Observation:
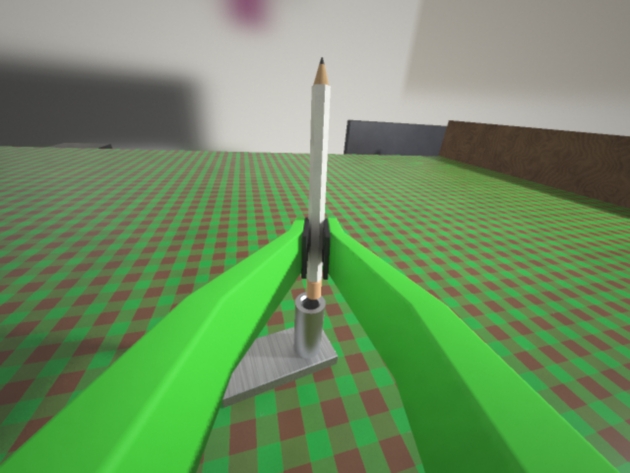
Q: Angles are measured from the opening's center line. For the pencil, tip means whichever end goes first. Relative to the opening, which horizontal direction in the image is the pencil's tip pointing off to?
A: Right
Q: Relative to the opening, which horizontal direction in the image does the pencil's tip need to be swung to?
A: Left
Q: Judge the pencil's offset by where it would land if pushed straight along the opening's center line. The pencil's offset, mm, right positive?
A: 1.7 mm
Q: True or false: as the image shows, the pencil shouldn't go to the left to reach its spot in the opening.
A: False
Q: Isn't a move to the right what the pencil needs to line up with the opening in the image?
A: No
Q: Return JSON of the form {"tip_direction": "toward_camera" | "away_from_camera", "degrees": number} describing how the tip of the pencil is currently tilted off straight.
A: {"tip_direction": "toward_camera", "degrees": 8}
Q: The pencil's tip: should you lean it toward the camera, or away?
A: away
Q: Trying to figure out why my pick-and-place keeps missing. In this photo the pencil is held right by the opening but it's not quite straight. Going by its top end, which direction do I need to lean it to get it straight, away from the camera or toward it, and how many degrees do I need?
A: Toward the camera, 8°
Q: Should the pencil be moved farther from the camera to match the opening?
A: Yes
